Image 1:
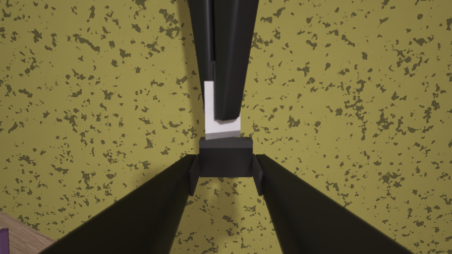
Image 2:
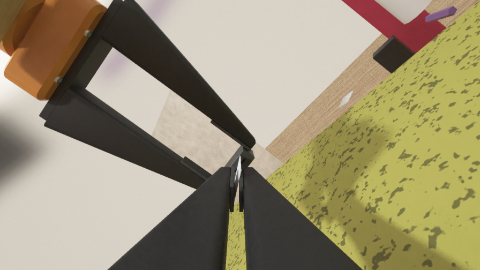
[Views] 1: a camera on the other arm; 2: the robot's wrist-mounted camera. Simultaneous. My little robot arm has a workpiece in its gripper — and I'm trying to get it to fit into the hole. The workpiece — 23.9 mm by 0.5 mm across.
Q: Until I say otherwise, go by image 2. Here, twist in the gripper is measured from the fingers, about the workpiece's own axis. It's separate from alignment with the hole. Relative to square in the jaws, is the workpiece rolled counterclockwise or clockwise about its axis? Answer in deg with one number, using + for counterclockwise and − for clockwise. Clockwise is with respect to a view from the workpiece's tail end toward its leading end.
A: -11

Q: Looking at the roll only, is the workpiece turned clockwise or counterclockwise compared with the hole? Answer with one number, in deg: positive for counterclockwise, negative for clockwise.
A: +25
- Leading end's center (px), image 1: [223, 137]
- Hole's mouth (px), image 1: [225, 138]
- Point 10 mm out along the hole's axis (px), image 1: [225, 122]
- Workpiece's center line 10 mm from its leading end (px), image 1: [223, 122]
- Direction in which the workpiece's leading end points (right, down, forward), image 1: [0.00, 0.98, 0.19]
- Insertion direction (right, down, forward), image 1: [0.00, 0.98, 0.19]
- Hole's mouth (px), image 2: [233, 173]
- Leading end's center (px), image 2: [236, 172]
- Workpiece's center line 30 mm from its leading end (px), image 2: [236, 188]
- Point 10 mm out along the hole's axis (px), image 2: [233, 178]
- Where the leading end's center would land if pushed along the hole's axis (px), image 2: [236, 172]
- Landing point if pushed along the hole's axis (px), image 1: [223, 138]
